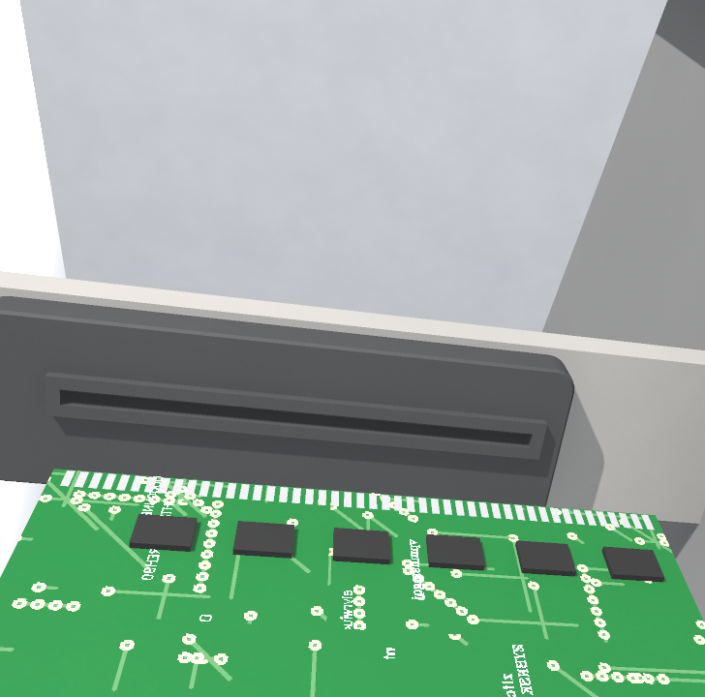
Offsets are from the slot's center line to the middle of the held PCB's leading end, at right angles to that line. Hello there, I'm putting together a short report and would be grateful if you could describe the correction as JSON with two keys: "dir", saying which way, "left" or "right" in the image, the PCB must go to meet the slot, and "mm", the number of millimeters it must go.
{"dir": "left", "mm": 12}

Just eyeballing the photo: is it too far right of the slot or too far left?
It's too far right.

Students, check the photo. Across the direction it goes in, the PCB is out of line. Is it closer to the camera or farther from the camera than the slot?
Closer

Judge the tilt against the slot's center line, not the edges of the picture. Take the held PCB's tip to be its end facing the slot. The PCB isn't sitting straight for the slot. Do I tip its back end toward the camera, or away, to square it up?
Toward

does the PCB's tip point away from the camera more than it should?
no

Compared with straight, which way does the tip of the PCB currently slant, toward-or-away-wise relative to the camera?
Toward the camera
